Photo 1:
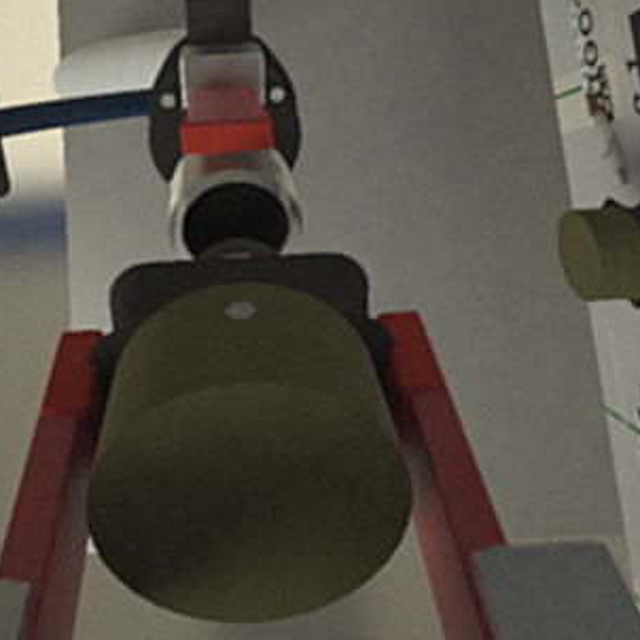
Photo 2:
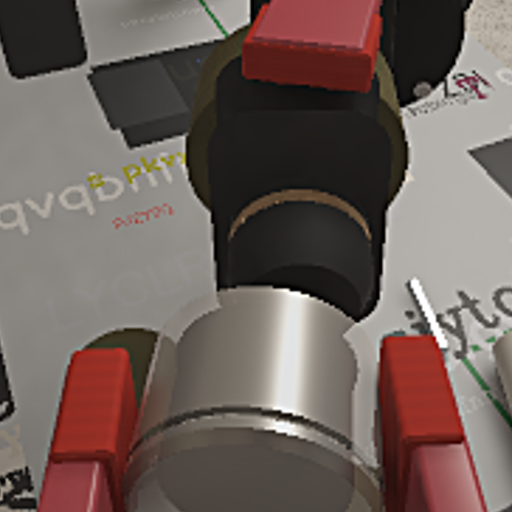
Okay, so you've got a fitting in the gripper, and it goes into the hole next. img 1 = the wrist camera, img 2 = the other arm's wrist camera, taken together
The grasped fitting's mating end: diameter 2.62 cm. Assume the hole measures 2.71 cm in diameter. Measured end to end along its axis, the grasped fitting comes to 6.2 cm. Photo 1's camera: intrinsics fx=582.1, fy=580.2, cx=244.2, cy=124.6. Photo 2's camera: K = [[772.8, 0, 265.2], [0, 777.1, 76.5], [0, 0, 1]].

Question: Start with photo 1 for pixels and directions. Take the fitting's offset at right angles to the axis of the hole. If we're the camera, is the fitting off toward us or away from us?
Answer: away from us
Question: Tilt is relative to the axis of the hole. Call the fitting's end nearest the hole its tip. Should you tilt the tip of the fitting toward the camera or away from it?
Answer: toward
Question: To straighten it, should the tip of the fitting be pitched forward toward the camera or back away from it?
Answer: The tip should be pitched forward toward the camera.
